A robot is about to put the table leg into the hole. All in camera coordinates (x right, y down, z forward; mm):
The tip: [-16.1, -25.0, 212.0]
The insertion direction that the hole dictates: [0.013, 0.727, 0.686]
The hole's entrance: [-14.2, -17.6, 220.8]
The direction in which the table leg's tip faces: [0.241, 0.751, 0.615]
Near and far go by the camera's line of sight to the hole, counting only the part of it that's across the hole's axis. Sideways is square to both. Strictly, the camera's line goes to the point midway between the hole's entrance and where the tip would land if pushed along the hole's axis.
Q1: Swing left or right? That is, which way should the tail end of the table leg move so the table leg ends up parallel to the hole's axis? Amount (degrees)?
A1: 13 degrees right
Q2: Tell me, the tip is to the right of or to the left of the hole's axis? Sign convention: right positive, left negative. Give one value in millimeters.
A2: -1.9
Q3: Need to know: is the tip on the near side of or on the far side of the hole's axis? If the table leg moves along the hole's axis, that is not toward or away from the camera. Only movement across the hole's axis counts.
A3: Near side
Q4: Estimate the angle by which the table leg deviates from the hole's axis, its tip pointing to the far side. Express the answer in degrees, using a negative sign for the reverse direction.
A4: -5
